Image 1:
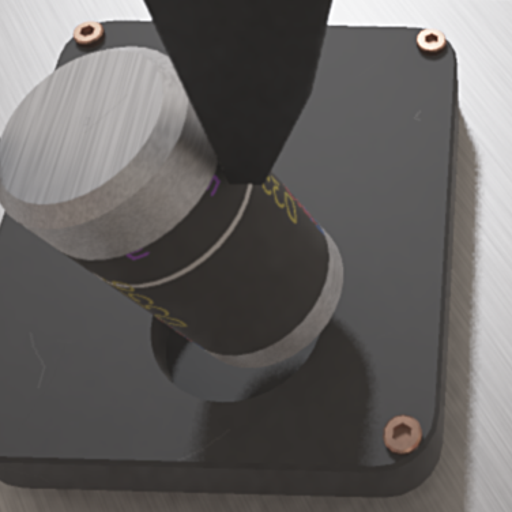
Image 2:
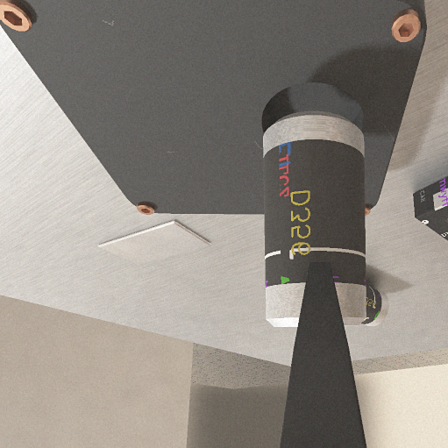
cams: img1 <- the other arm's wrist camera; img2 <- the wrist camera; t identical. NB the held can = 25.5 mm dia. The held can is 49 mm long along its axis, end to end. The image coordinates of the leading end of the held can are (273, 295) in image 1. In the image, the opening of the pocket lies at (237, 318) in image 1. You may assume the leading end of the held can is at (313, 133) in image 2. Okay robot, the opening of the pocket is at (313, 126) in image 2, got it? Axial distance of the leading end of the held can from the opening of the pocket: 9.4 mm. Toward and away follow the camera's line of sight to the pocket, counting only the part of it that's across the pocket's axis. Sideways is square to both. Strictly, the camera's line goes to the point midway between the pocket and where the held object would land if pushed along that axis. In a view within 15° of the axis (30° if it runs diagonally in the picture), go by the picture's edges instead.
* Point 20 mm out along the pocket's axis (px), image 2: (314, 189)
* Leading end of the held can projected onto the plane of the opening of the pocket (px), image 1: (284, 319)

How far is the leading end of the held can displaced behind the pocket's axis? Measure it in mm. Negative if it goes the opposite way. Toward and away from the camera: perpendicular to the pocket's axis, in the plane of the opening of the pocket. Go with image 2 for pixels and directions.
-8

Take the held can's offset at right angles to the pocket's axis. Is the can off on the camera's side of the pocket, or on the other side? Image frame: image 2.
the camera's side
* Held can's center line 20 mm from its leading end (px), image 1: (208, 238)
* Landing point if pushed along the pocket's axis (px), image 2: (313, 103)
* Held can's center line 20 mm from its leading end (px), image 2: (314, 212)
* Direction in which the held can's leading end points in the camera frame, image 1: [0.27, 0.51, 0.82]

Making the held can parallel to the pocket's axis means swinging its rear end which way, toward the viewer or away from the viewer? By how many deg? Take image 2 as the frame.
16° toward

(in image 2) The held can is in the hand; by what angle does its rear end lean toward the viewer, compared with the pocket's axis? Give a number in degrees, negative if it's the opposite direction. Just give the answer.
-16

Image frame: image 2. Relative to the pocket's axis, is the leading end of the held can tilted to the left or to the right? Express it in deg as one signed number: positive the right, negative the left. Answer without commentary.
0
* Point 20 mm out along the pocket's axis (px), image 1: (207, 264)
